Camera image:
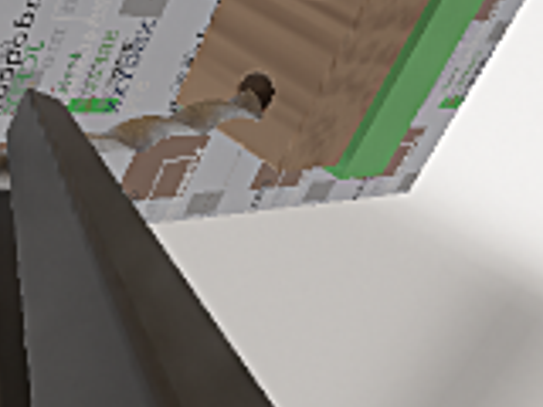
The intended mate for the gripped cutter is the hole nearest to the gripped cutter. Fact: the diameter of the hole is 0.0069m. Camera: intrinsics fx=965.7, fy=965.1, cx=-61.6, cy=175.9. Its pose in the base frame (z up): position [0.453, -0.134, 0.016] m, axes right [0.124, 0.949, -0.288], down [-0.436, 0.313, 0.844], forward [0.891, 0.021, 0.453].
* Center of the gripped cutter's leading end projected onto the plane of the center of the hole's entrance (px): [272, 104]
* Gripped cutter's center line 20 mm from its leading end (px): [170, 126]
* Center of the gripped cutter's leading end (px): [254, 104]
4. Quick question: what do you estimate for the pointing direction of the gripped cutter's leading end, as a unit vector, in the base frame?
[0.66, 0.73, -0.18]
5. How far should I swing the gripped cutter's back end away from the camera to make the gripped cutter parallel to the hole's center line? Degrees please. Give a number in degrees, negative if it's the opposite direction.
-6
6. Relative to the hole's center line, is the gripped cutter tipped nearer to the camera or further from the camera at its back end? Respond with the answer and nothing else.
Further
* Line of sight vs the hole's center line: 33°
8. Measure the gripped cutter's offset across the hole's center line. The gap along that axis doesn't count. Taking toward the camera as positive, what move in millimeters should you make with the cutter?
-3 mm
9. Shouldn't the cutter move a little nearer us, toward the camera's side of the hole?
No
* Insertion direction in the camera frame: [0.78, -0.07, 0.62]
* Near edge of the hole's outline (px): [272, 91]
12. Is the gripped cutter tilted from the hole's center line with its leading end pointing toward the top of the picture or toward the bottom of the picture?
Up
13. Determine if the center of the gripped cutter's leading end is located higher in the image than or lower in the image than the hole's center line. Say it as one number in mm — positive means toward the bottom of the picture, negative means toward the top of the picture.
2
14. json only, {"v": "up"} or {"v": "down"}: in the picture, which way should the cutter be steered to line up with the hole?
{"v": "up"}
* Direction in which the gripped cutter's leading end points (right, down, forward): [0.82, -0.21, 0.53]
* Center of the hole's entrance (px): [254, 91]
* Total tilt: 10°
